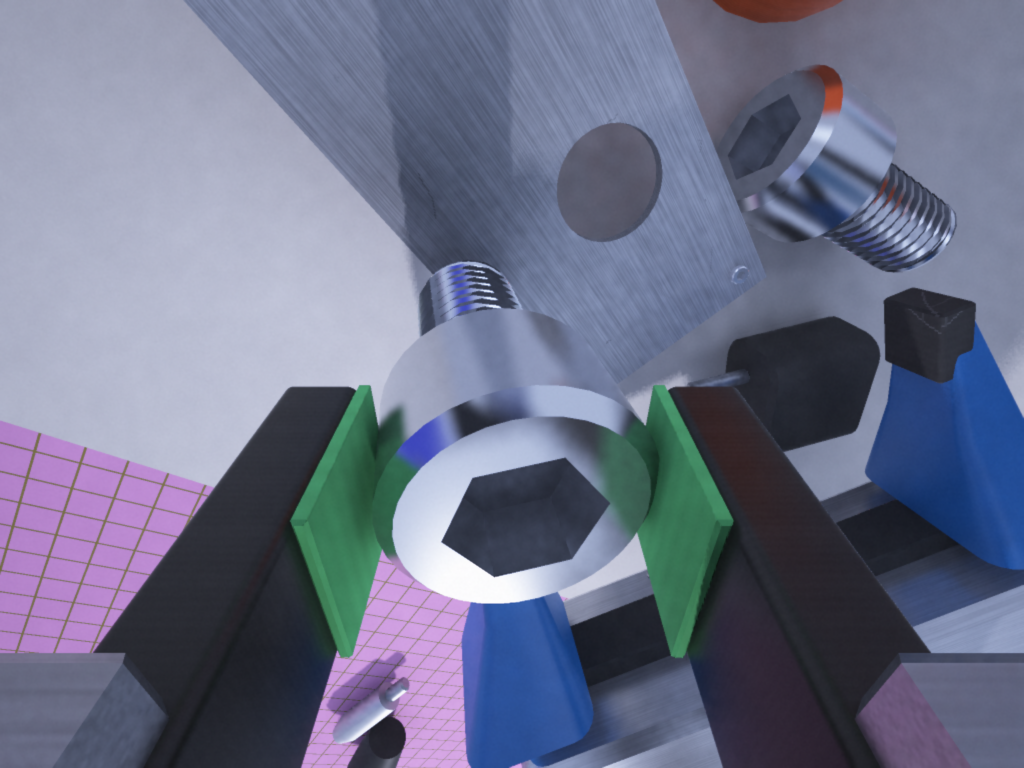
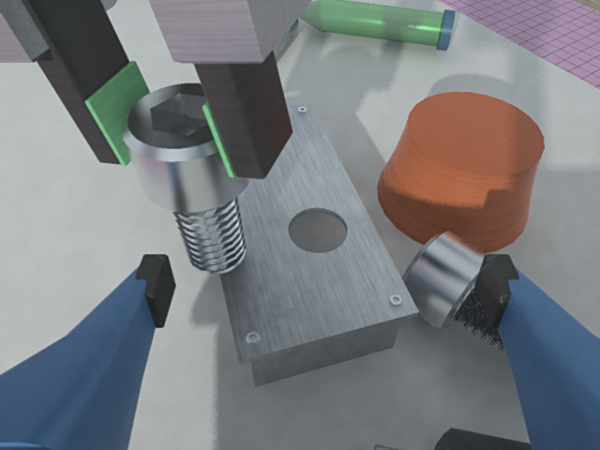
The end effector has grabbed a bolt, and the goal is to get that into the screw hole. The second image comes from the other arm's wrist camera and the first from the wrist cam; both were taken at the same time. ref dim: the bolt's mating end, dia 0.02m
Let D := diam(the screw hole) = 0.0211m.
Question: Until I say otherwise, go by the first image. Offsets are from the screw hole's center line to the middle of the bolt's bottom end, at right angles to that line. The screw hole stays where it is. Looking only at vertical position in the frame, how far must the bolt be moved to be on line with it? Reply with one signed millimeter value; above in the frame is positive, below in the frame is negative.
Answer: +21.8 mm
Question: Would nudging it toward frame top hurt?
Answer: No
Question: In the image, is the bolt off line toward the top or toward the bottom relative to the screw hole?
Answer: Toward the bottom
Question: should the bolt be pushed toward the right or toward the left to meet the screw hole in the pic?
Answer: toward the right
